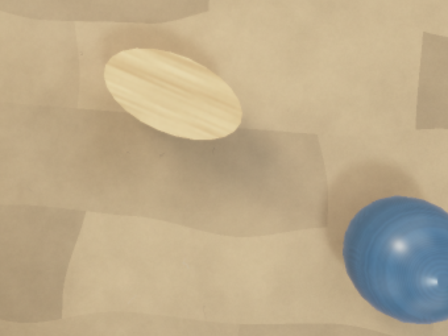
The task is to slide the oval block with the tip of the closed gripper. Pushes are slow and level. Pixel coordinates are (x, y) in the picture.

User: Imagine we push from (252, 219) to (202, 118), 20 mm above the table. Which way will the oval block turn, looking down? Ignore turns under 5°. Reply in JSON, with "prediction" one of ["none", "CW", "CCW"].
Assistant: {"prediction": "CCW"}

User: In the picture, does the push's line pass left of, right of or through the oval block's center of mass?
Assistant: Right of it

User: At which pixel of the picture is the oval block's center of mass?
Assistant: (171, 93)

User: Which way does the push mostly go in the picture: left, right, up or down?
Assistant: up
